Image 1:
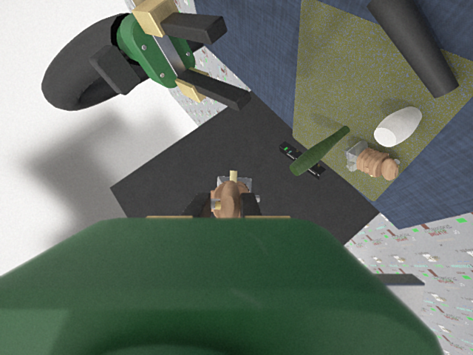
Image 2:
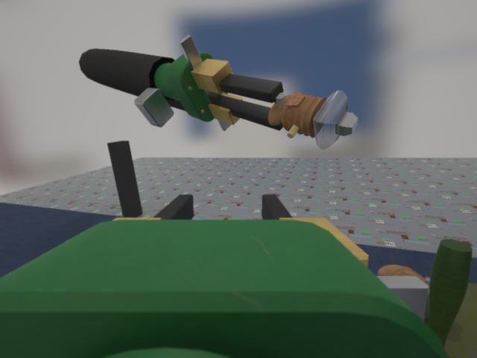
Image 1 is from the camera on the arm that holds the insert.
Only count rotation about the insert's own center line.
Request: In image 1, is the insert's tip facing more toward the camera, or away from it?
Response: Away
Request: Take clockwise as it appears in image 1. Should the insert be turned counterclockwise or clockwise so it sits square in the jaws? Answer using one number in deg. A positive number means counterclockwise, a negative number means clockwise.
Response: 3.6
